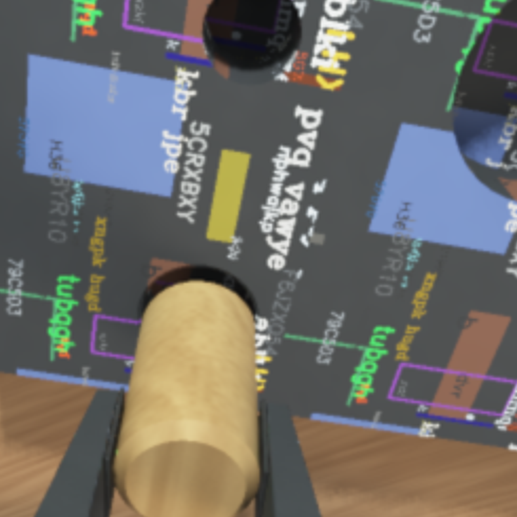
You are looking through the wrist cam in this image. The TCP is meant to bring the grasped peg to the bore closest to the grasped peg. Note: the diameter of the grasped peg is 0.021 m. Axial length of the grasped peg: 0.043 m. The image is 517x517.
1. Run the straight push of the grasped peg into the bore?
Yes. It's lined up and straight, so slide it straight in.
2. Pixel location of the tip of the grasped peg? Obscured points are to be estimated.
(198, 326)
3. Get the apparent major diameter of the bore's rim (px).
115
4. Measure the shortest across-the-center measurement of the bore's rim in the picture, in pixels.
98
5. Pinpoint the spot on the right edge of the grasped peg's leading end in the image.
(244, 330)
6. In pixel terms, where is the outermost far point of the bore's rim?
(194, 367)
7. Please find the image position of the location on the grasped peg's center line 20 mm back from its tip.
(193, 389)
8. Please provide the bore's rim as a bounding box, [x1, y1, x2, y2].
[140, 268, 255, 367]
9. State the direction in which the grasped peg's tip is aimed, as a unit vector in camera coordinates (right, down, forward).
[0.03, -0.57, 0.82]
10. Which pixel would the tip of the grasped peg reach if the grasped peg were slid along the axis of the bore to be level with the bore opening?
(199, 320)
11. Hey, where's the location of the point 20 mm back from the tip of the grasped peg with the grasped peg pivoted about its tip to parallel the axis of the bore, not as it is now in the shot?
(194, 389)
